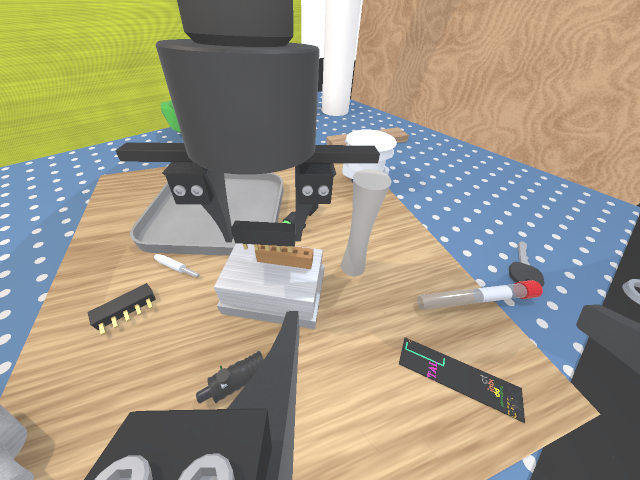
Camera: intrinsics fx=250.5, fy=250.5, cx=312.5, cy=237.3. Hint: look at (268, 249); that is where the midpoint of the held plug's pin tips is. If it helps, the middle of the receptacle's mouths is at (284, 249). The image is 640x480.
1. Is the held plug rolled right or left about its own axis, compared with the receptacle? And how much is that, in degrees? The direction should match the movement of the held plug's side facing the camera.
4 deg right
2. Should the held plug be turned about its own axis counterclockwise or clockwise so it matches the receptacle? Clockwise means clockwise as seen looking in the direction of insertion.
Clockwise
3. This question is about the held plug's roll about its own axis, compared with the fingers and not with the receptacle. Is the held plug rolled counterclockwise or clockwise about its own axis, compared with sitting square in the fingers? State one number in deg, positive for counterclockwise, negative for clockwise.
-9
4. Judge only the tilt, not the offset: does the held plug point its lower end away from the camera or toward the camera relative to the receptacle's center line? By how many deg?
1 deg toward
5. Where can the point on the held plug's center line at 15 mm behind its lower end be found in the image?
(264, 234)
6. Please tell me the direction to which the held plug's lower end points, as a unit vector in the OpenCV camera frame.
[0.01, 0.71, 0.71]
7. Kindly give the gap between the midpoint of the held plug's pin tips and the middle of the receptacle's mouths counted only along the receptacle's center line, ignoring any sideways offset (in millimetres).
2
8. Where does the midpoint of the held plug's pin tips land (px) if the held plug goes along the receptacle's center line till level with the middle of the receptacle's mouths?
(268, 251)
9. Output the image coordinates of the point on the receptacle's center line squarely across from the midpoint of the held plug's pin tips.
(284, 248)
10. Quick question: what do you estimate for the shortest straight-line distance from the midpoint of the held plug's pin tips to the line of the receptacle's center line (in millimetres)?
12
